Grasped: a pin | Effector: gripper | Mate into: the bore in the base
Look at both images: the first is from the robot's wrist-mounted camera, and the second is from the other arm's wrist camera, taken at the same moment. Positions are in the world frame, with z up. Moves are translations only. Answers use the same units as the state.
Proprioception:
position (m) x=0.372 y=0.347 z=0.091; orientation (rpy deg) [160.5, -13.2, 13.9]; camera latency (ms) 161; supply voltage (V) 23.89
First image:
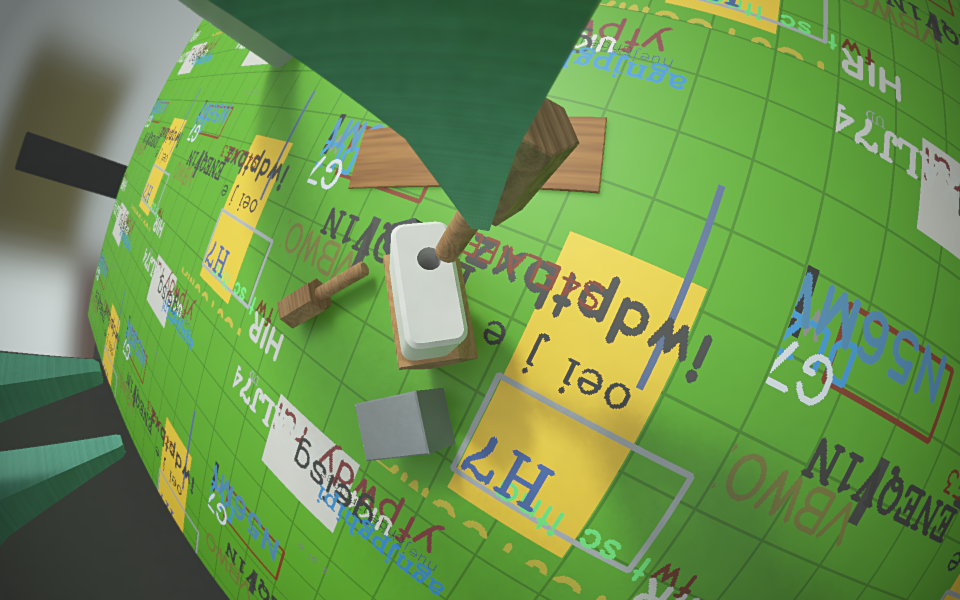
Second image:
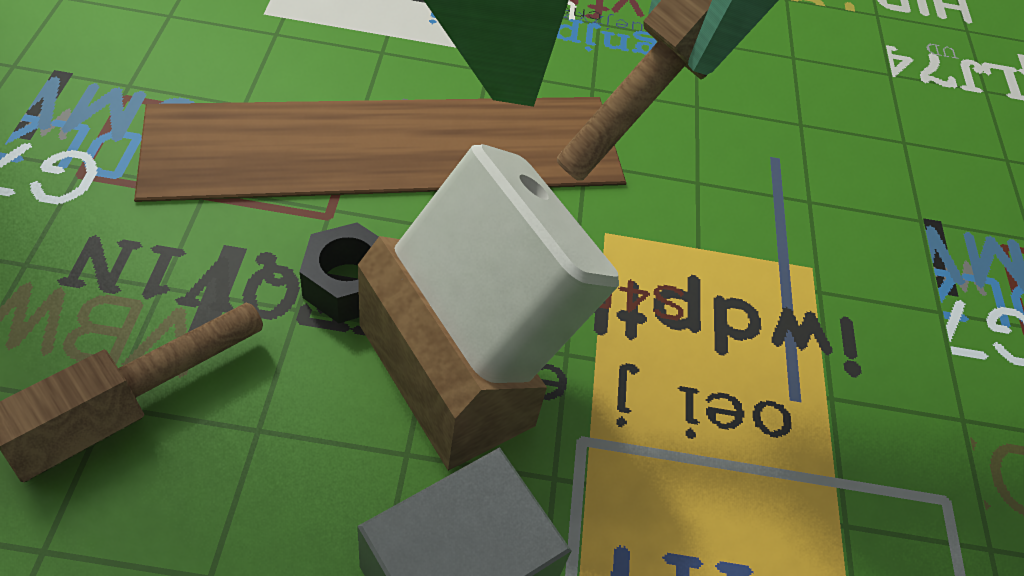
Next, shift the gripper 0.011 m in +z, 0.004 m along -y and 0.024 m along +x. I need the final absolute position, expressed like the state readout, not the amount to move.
x=0.396 y=0.343 z=0.102
